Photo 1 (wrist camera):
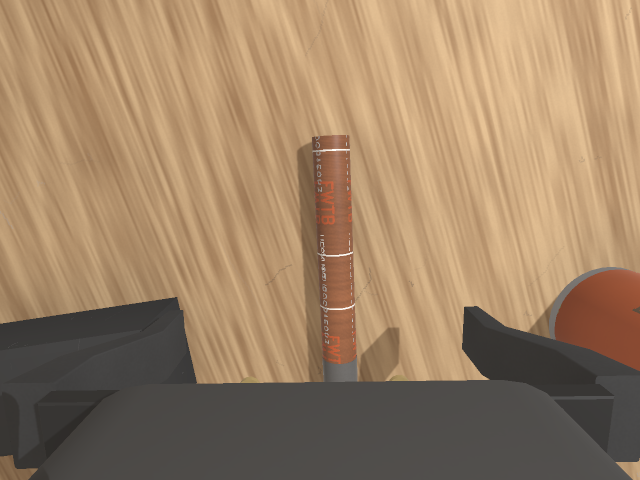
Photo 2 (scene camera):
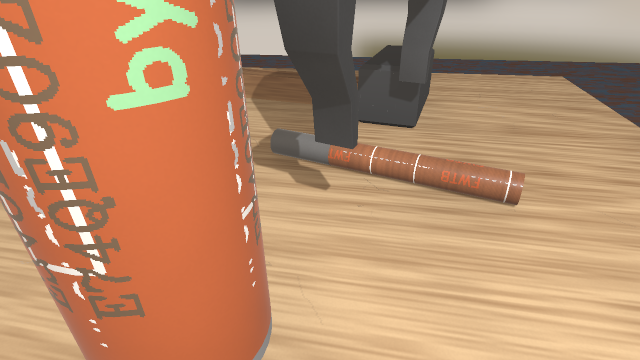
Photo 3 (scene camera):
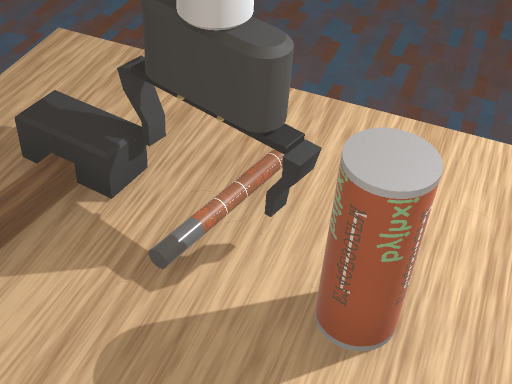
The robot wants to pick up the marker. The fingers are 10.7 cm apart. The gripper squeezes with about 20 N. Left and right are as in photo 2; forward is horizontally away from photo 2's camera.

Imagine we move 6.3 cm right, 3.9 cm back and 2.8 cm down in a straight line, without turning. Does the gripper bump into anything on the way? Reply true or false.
false
